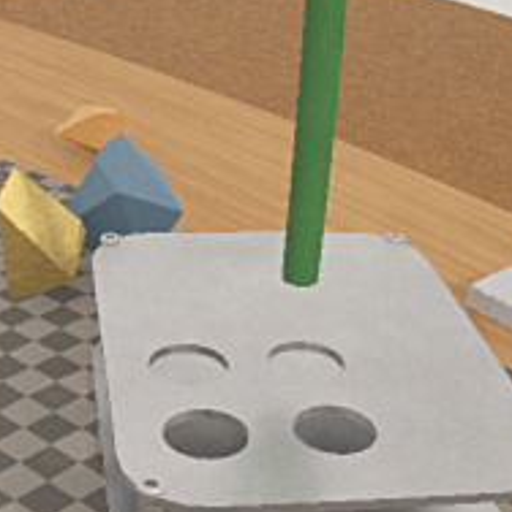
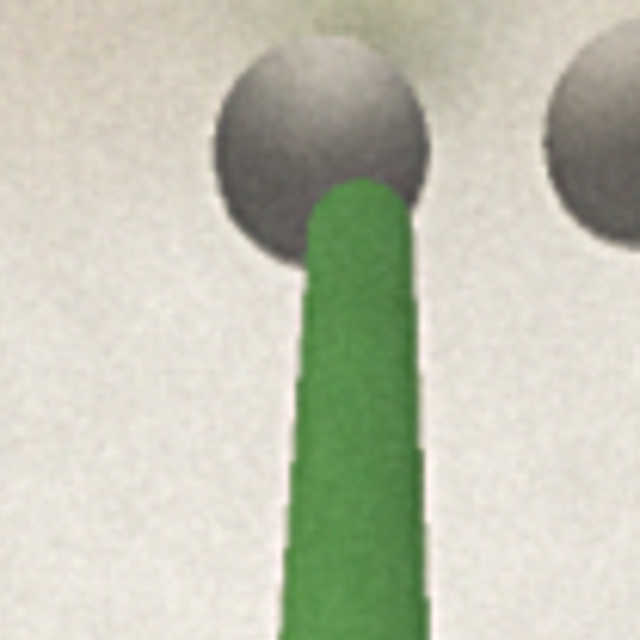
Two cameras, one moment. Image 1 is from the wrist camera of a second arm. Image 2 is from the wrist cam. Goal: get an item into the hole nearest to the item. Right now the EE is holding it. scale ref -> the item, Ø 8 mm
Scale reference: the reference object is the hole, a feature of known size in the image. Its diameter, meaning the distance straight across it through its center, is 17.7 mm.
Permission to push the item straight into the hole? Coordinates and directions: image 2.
Yes. It's lined up and straight, so guide it straight in.
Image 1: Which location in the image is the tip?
(299, 278)
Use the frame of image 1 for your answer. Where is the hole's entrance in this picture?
(306, 361)
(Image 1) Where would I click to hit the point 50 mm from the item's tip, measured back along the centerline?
(321, 54)
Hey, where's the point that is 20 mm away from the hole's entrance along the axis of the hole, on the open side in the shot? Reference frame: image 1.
(315, 282)
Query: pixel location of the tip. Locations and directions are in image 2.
(360, 237)
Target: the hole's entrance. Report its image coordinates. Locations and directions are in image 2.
(321, 156)
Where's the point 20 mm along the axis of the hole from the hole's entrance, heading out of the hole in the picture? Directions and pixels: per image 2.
(316, 221)
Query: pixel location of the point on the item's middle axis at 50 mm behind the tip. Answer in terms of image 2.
(357, 457)
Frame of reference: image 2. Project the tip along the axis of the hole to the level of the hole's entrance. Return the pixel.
(362, 169)
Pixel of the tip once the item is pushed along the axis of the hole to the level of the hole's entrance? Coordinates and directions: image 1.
(290, 358)
